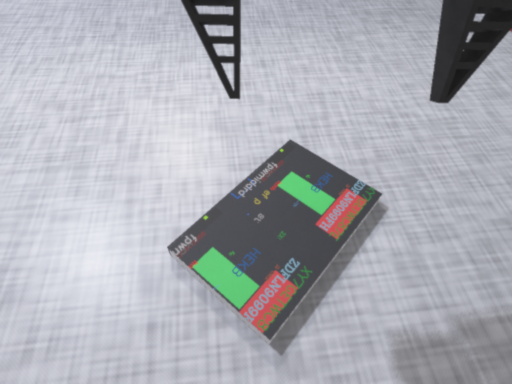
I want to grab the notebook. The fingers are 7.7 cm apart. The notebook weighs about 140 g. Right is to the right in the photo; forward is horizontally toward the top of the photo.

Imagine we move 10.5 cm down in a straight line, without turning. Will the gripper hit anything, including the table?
No
